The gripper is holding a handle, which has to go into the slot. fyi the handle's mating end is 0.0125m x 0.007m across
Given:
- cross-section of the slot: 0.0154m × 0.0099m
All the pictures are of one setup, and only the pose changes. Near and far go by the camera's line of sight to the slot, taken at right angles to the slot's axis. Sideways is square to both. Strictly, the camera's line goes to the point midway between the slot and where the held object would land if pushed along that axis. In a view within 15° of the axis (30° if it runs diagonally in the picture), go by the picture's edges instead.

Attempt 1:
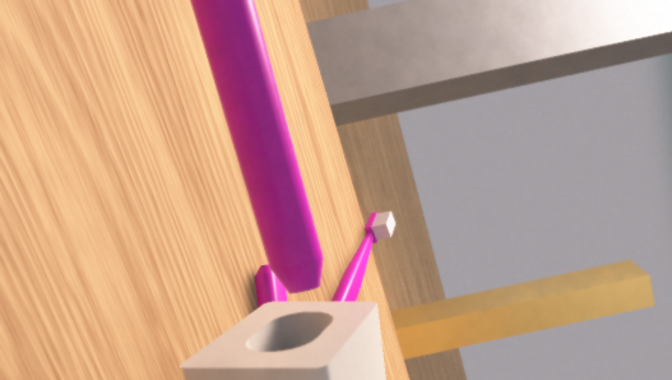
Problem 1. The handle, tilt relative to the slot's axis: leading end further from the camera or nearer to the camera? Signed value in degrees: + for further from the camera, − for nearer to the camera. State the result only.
-10
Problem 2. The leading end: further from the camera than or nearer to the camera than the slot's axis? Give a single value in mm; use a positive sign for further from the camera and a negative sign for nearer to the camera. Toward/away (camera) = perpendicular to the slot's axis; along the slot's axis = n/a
-2.7

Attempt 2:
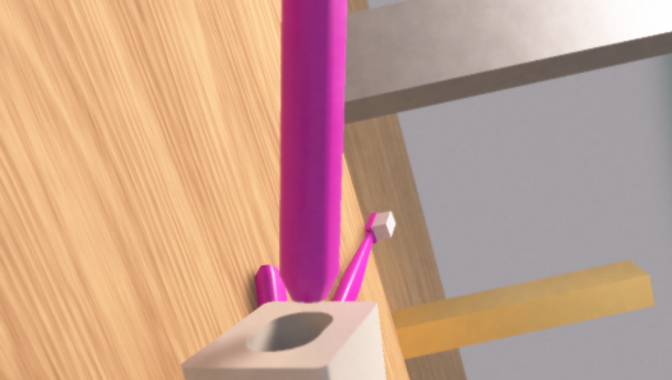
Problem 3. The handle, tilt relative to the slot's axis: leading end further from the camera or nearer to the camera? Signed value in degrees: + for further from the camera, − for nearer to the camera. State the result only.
-7
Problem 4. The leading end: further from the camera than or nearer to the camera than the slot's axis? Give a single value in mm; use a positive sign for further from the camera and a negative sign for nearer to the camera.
+3.1

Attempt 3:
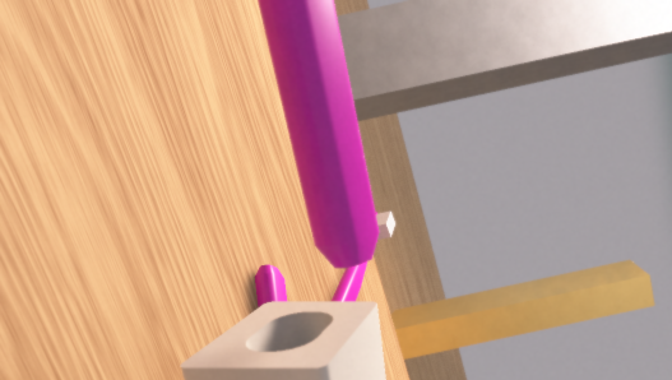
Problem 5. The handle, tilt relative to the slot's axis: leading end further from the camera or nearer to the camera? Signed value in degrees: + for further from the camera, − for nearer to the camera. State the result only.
-7
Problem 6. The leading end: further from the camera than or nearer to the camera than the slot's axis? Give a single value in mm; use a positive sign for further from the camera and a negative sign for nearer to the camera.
+4.9

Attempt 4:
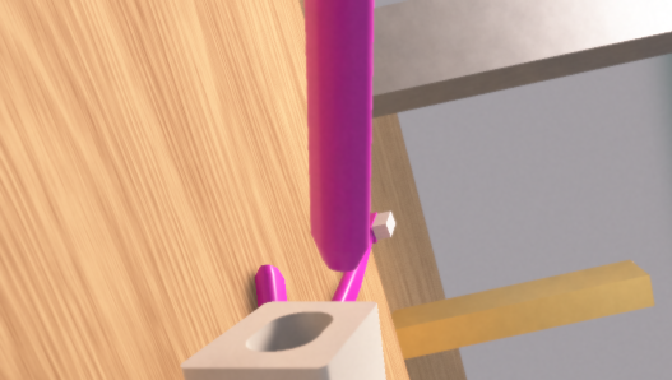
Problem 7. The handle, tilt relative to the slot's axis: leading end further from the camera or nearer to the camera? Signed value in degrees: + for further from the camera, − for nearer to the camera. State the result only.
+6
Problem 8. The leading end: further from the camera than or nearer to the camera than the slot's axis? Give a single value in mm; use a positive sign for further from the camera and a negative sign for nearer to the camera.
+2.1

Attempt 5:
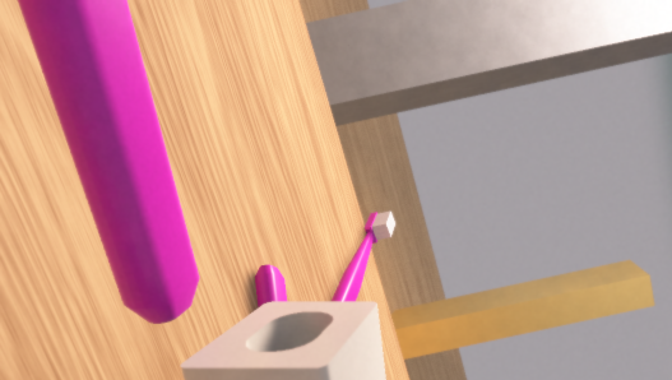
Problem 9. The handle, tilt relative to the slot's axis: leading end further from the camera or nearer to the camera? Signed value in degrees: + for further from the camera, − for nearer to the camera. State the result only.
+9
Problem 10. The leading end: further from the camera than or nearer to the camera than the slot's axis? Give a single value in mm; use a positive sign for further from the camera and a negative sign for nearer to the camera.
+14.3

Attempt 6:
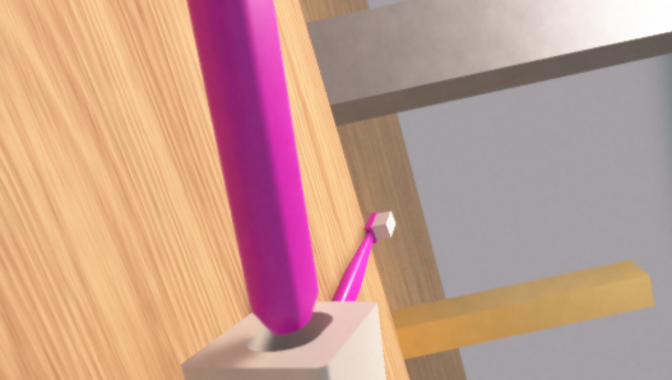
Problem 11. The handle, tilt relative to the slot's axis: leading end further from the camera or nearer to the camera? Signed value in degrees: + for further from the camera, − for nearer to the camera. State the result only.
0
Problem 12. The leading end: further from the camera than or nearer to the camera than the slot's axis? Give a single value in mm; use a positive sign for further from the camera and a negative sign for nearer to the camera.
0.0

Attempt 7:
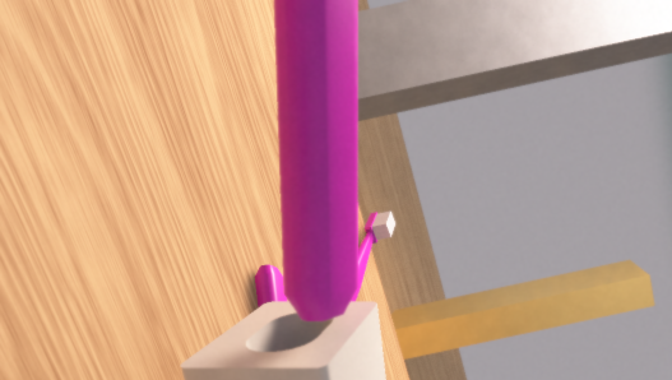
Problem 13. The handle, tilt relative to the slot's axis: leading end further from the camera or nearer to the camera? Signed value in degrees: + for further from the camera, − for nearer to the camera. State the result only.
-5

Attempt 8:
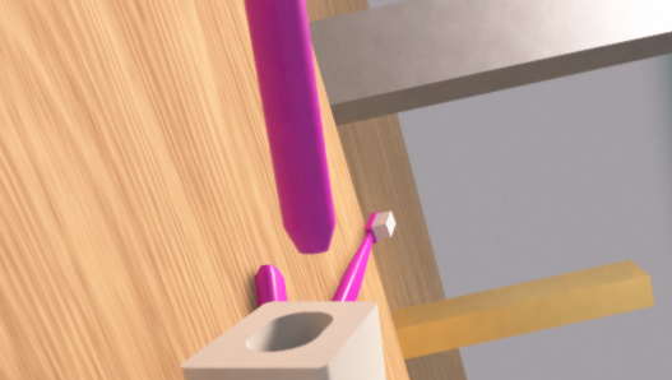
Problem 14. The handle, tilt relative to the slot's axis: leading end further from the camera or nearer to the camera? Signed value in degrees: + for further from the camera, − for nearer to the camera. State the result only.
0
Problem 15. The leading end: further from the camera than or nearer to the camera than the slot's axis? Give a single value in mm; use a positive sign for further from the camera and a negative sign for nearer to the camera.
+1.1
